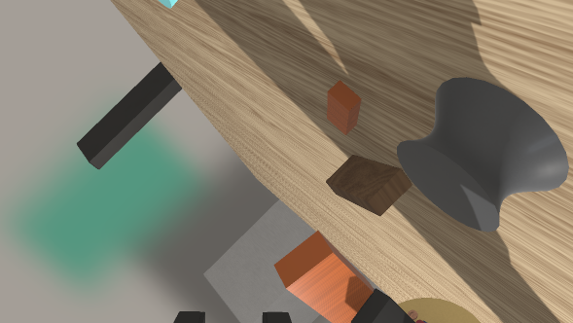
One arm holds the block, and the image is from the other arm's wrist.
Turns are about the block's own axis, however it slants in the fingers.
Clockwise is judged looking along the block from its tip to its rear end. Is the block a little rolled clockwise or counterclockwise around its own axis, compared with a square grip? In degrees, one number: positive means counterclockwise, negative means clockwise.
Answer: -19
